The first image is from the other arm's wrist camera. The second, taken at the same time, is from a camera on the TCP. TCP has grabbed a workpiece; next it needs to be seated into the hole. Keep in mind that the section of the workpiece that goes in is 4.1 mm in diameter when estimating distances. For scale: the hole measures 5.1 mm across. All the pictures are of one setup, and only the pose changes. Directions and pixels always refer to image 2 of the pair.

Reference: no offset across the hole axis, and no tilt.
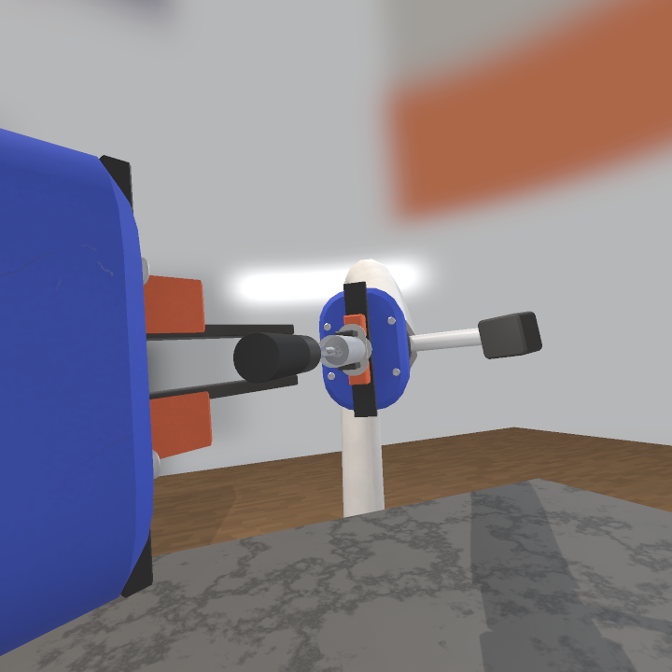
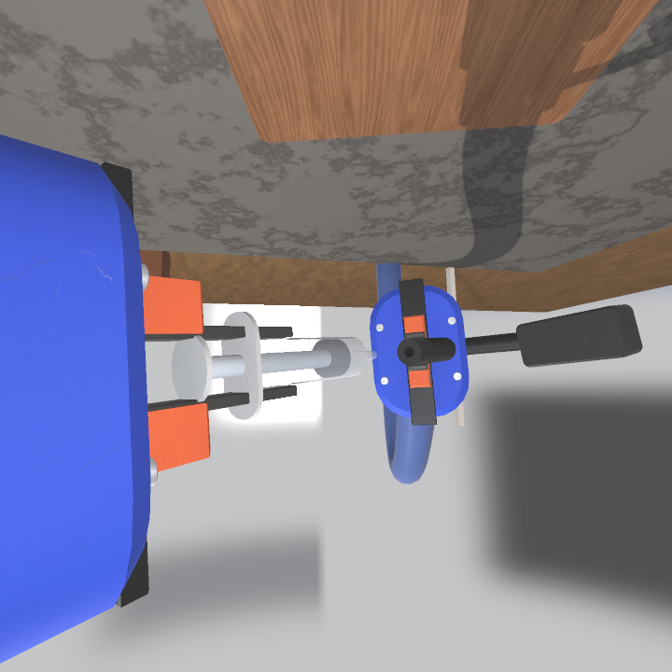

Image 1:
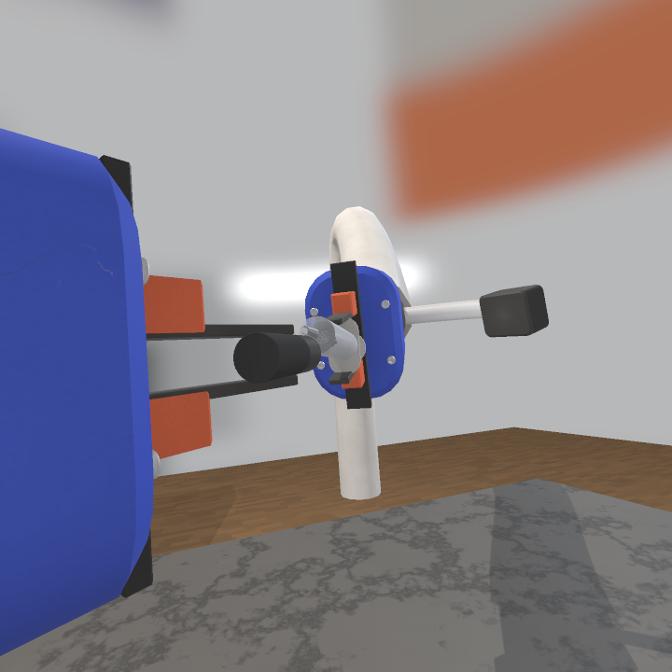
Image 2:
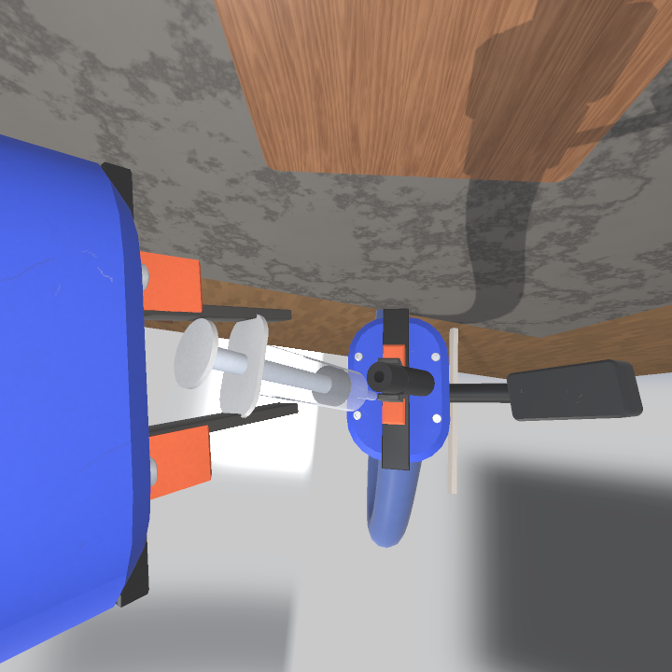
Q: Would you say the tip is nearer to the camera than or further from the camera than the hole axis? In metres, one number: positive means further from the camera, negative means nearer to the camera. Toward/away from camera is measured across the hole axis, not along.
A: -0.0008

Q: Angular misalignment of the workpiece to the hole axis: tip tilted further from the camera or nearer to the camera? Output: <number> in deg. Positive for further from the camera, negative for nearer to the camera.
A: 0

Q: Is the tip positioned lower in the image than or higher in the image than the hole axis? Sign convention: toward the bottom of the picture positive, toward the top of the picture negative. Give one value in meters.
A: 0.0082
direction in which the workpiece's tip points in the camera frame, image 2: [0.66, 0.26, 0.71]

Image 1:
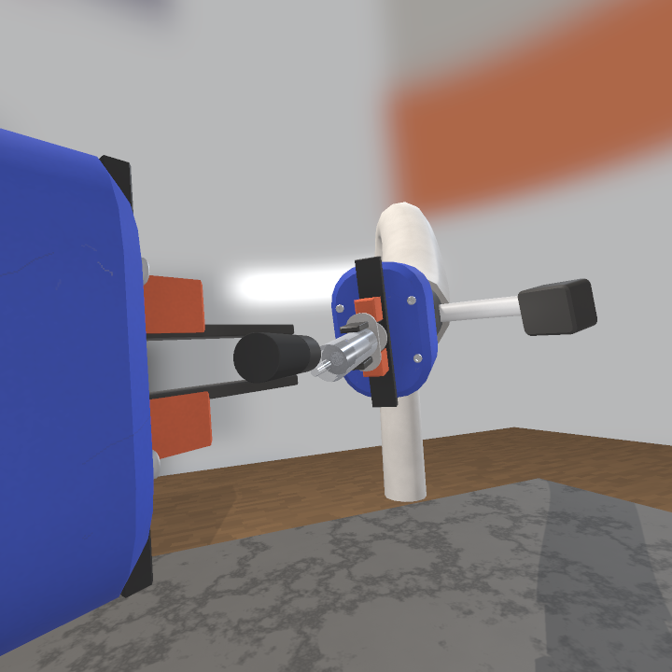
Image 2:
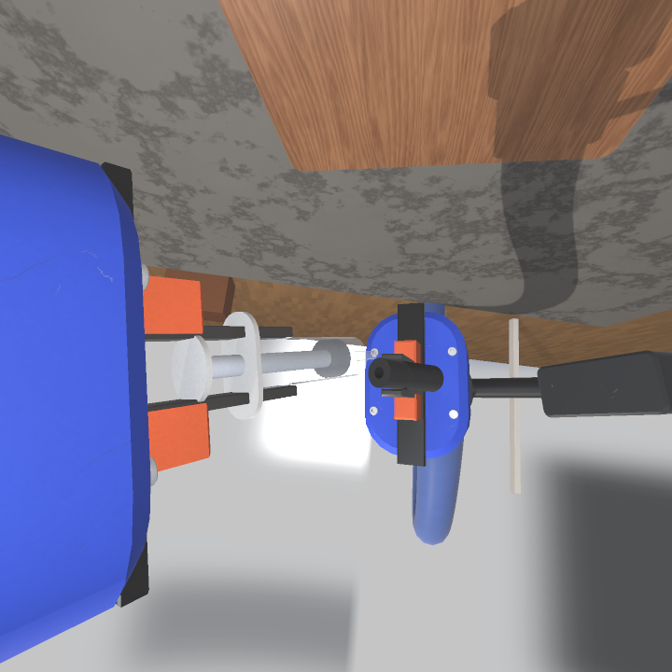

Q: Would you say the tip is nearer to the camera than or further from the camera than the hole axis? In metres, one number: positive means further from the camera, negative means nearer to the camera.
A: -0.0009

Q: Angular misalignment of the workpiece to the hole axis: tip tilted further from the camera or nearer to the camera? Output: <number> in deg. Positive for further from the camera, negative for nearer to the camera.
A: 9

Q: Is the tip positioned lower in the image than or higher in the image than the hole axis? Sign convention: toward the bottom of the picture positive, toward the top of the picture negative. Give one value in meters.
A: -0.0071
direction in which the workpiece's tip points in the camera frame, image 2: [0.67, 0.00, 0.74]
